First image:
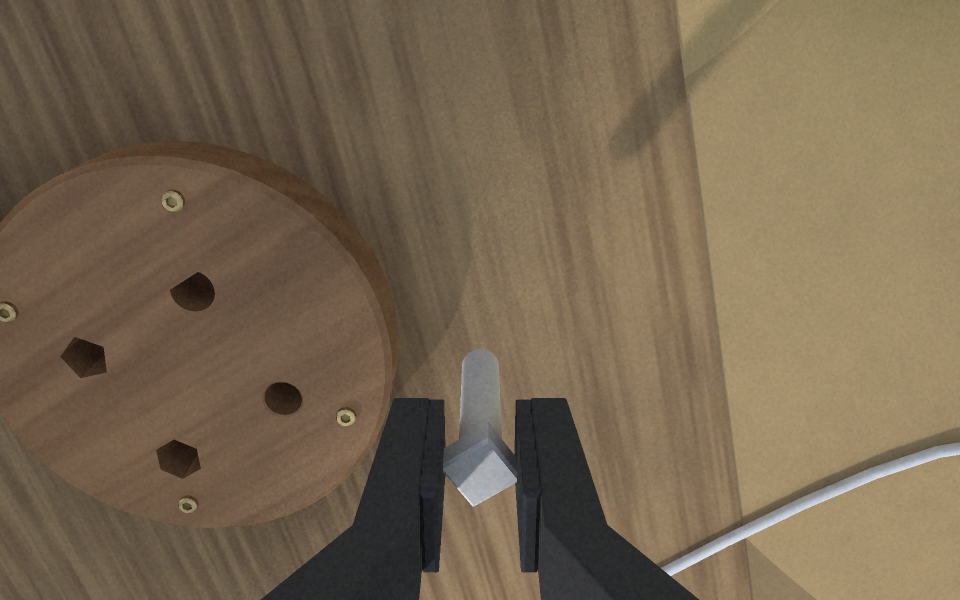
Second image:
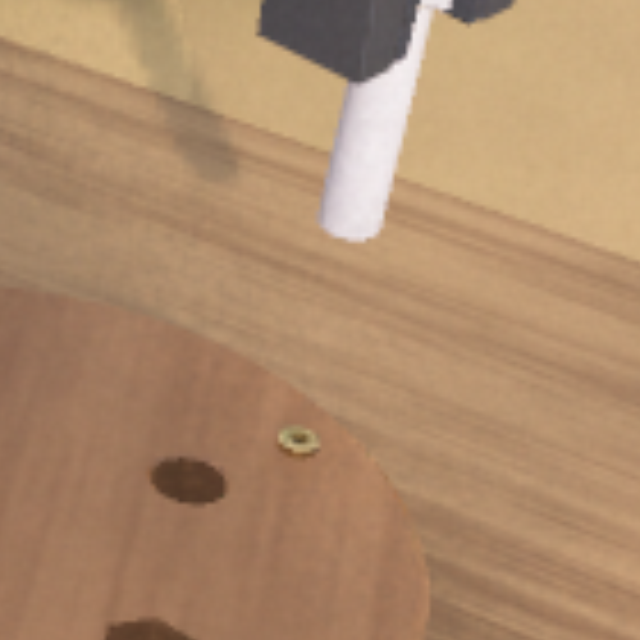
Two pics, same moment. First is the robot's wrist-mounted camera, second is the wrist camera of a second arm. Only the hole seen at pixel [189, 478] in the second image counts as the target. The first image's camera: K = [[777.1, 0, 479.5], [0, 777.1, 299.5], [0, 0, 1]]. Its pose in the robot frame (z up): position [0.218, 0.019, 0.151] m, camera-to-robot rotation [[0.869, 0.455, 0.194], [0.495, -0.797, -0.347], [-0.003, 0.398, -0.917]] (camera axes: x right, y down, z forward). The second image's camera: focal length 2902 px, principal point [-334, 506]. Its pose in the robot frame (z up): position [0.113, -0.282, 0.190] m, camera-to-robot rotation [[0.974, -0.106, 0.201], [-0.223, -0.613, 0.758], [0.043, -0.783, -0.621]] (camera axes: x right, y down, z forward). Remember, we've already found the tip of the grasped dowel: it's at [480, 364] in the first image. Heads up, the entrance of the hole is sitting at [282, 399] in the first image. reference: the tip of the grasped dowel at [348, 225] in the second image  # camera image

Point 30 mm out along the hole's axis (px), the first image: [240, 491]
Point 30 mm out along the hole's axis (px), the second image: [238, 225]
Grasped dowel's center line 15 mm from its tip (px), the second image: [376, 105]
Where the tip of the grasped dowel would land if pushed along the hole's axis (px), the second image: [335, 283]
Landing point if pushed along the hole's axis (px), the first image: [480, 346]
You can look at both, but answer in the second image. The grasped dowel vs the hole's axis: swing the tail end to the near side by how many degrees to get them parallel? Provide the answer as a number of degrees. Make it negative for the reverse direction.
0.0
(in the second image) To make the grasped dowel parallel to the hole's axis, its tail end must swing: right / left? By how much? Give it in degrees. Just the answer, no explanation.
Left, 0.4°
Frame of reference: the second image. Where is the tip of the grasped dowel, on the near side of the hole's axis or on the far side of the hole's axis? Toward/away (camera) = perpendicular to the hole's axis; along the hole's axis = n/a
Far side
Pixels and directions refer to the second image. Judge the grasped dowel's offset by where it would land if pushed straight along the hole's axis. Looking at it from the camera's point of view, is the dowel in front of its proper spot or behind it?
behind
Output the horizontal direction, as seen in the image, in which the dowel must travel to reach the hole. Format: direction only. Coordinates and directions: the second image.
left
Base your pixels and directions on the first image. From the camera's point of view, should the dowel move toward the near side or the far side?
Toward the far side.
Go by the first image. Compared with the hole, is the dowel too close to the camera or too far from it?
Too close
